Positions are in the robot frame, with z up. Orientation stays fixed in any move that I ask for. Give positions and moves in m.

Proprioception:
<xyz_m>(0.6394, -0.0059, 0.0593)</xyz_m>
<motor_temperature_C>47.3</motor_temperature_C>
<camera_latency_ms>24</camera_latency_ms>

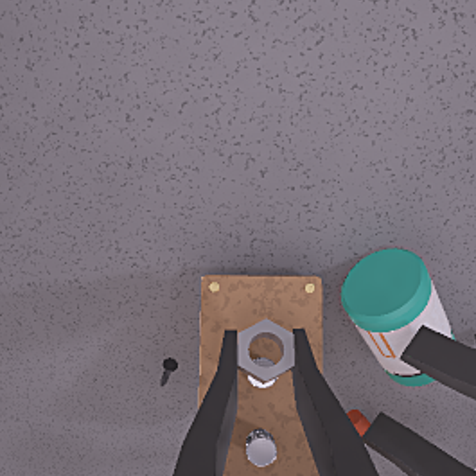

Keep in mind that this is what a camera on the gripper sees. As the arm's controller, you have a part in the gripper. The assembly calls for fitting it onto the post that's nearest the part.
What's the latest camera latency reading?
24 ms
